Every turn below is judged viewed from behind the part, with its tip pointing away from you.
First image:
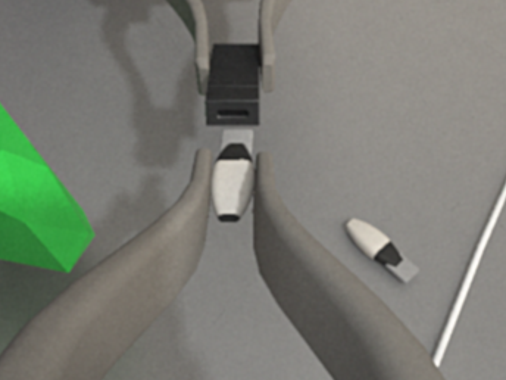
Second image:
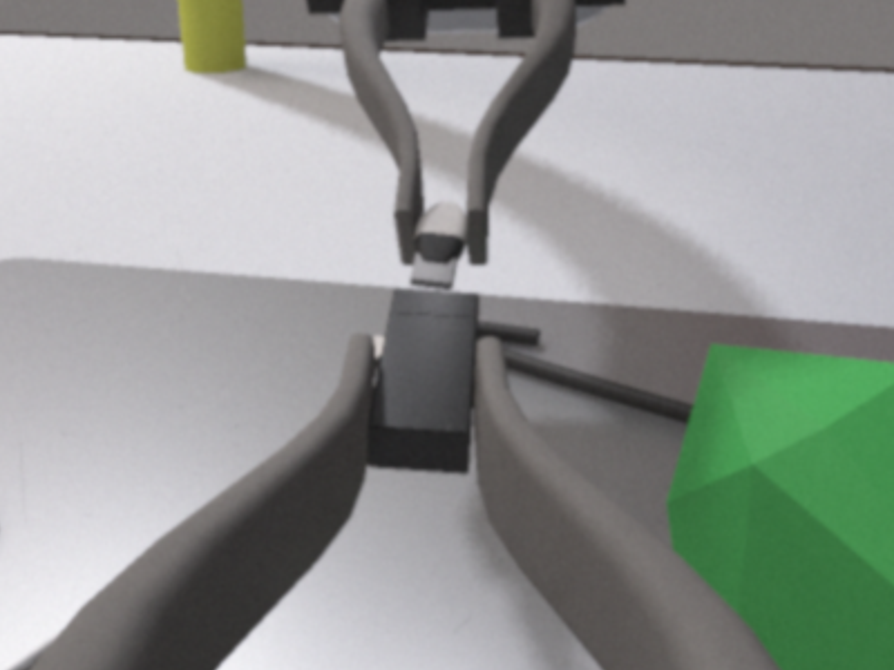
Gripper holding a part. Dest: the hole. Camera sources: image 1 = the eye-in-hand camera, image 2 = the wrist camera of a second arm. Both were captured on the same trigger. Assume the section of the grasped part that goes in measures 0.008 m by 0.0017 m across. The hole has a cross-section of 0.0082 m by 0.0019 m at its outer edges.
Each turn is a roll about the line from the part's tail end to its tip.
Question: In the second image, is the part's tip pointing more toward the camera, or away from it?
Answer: Toward
